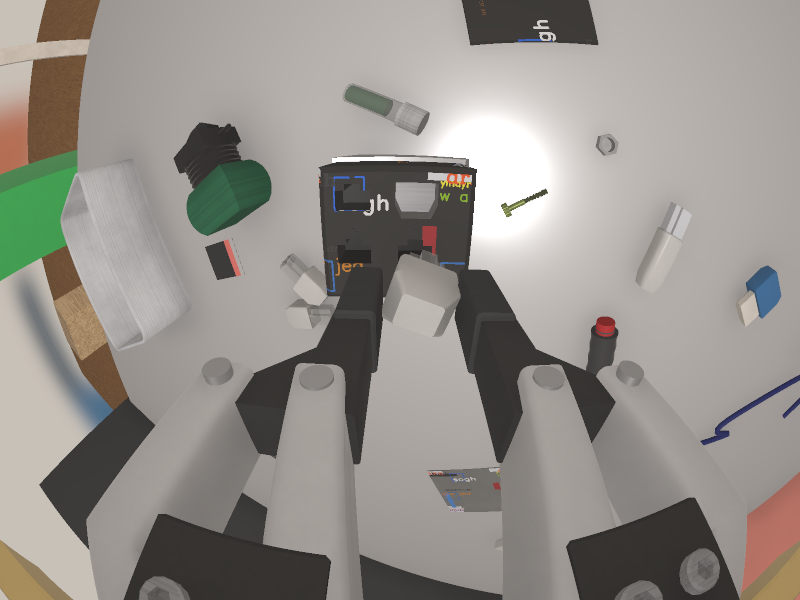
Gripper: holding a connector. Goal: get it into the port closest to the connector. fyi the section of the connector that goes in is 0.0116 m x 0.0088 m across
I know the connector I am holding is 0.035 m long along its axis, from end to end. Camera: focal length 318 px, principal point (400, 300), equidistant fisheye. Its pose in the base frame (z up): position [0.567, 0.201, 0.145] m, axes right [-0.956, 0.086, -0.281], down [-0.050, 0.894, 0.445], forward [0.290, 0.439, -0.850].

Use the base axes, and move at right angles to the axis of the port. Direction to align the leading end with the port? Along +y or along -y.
-y
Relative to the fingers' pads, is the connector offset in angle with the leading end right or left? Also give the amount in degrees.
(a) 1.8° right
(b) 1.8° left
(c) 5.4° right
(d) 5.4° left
c
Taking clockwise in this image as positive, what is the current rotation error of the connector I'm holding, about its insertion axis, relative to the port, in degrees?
+18.2°
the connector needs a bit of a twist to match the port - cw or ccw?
ccw
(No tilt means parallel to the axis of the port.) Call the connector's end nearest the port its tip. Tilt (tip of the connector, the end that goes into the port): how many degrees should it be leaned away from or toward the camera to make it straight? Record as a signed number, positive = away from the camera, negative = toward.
-4.4°
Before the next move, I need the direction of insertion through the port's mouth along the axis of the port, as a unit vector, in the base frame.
[0.27, -0.03, -0.96]
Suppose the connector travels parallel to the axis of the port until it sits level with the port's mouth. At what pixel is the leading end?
(422, 257)
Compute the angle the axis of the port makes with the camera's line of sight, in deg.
19.8
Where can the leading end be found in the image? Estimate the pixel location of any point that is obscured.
(424, 267)
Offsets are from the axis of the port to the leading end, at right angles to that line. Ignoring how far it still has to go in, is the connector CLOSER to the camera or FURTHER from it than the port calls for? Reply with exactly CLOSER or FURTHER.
FURTHER
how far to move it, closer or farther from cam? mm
closer, 1.2 mm
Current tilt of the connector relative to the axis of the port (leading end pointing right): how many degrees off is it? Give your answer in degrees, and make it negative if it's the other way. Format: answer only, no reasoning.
+4.8
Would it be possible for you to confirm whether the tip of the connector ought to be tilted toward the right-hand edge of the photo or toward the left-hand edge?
It ought to be tilted toward the left-hand edge.
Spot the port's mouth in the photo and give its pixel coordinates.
(414, 255)
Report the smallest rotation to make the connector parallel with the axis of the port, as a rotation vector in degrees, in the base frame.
[-4, -5, -1]
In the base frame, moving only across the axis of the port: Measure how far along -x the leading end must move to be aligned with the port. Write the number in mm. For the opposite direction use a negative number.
-2.6
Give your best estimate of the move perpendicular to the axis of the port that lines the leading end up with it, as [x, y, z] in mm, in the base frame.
[2.6, -1.1, 0.7]
